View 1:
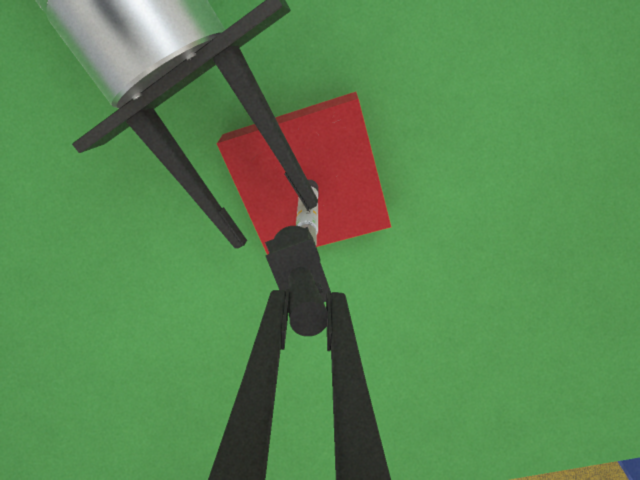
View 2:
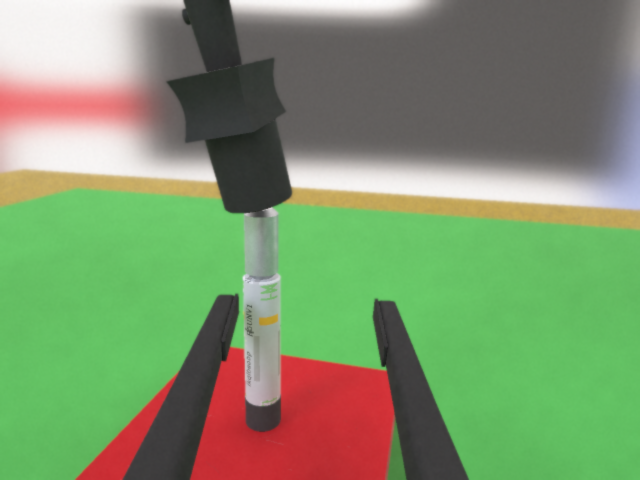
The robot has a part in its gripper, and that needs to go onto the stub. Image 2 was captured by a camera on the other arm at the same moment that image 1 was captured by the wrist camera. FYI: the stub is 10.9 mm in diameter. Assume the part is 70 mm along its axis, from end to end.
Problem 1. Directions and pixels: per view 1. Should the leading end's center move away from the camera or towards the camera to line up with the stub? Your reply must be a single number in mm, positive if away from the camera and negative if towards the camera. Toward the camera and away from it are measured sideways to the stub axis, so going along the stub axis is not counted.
7.5

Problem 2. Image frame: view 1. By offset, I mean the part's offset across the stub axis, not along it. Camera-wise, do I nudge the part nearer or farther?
farther

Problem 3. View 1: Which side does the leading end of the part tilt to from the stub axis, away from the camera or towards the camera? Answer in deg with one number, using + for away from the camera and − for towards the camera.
12

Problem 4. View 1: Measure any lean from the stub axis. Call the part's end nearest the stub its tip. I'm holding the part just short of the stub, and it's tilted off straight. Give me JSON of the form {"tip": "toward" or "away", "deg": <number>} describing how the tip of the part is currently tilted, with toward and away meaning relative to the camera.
{"tip": "away", "deg": 12}
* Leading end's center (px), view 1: (293, 245)
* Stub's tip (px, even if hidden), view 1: (305, 254)
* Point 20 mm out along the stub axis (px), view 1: (303, 278)
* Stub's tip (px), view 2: (261, 207)
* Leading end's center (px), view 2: (258, 200)
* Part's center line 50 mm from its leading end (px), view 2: (211, 17)
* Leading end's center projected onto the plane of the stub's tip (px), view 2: (259, 215)
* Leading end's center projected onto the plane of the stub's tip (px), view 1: (293, 240)

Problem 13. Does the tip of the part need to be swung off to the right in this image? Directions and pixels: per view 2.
No.

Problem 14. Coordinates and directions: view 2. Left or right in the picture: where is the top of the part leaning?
Left
